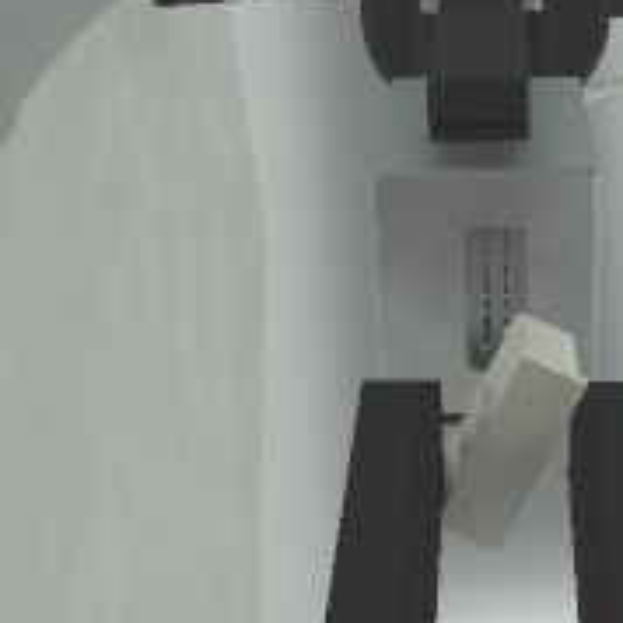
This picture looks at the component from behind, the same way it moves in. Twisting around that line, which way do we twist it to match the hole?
Counterclockwise.
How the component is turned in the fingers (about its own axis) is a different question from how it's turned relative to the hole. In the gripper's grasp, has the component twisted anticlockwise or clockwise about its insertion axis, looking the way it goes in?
Clockwise
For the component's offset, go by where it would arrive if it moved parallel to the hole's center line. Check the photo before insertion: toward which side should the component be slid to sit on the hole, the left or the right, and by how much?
The left, 1.5 mm
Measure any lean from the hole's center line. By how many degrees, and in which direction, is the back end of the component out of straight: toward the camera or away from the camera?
6°, toward the camera
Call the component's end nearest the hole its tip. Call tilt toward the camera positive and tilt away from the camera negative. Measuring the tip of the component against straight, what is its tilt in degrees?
-6°
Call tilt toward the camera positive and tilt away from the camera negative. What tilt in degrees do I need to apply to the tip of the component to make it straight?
+6°
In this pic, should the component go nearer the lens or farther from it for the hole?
Nearer
